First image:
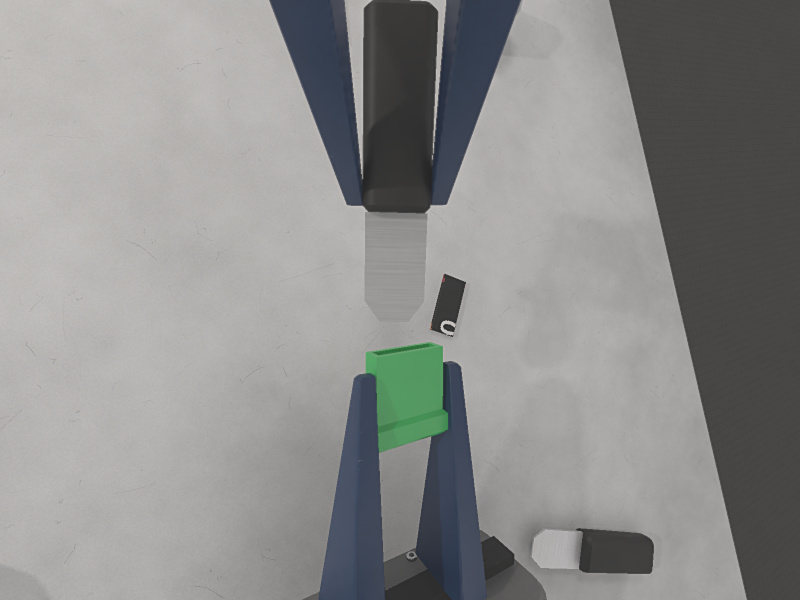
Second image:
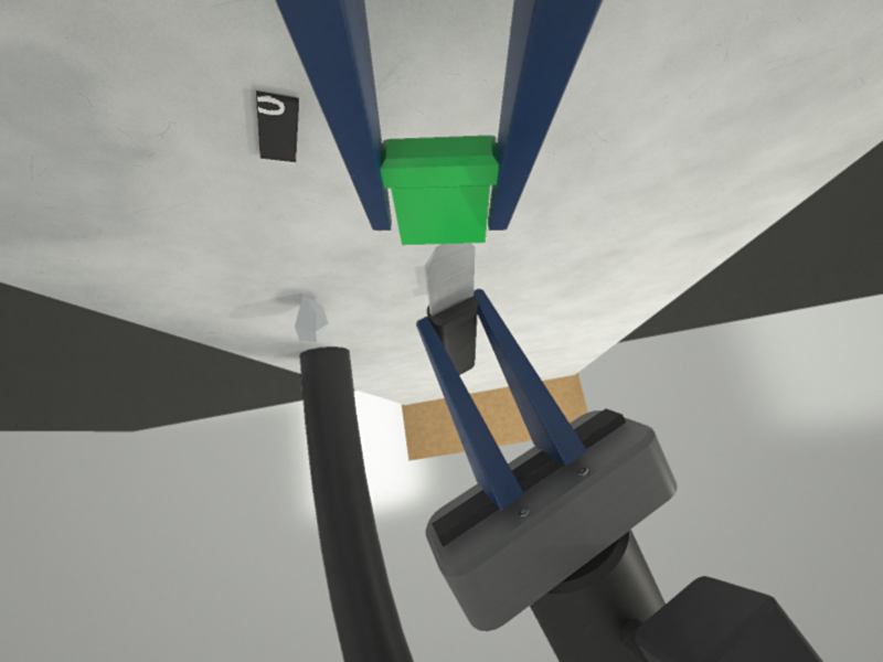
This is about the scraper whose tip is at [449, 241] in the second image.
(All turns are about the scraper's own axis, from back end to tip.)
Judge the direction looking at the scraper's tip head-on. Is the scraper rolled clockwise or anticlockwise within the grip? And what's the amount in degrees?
1.0° clockwise
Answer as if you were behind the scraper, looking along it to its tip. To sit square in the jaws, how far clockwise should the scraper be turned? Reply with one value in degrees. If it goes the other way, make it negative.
+1.0
